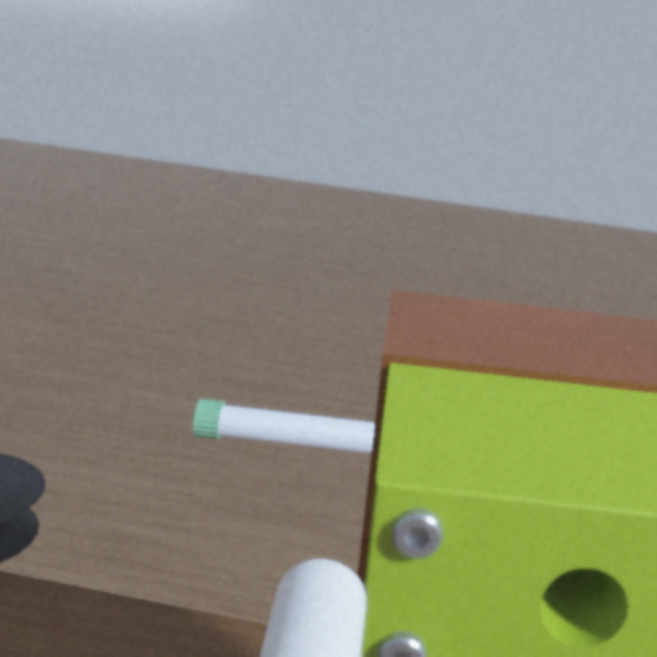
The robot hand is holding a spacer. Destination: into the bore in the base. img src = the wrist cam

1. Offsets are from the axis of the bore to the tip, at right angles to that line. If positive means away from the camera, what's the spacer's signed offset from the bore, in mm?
-10.5 mm

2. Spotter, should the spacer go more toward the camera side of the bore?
No

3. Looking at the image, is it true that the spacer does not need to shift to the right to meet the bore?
No

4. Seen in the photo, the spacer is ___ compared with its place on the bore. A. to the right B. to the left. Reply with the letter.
B
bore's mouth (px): [584, 607]
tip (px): [321, 600]
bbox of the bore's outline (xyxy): [540, 567, 628, 647]
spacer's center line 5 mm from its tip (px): [315, 628]
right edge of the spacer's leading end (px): [365, 598]
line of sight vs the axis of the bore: 34 deg
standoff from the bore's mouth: 13.1 mm
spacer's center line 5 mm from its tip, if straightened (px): [315, 628]
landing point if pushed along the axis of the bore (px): [332, 535]
